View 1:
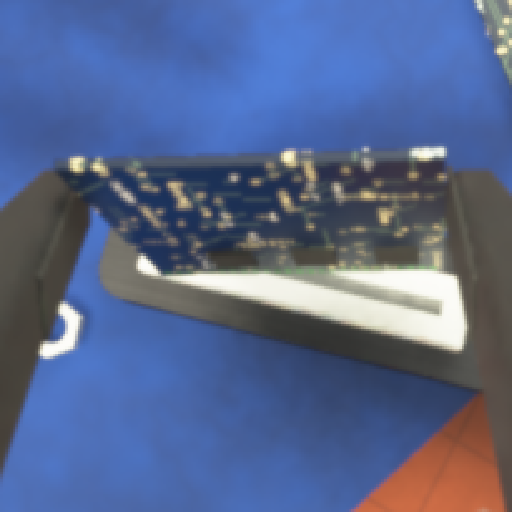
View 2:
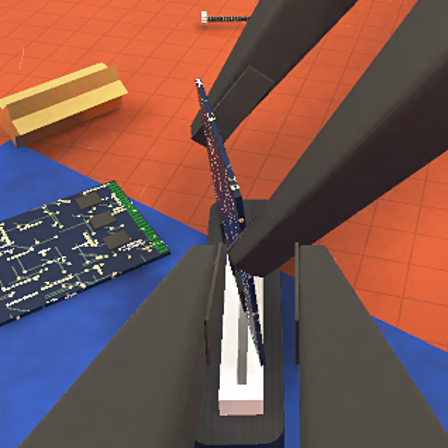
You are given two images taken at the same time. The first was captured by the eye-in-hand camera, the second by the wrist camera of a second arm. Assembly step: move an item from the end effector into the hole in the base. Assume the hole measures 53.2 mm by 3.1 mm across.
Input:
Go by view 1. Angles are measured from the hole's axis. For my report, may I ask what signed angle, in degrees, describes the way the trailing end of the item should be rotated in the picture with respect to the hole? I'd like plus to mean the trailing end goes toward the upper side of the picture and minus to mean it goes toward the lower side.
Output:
-5°

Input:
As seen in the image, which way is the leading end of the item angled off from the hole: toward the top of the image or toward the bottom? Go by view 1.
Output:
bottom

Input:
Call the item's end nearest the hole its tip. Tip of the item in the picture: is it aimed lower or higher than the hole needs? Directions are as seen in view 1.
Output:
lower

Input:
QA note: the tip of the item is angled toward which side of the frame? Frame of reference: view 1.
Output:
Right

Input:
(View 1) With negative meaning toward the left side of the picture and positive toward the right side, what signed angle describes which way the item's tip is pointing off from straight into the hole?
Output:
+3°

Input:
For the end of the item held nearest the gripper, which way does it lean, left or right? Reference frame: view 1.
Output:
left

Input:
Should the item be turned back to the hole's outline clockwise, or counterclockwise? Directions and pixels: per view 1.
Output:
clockwise
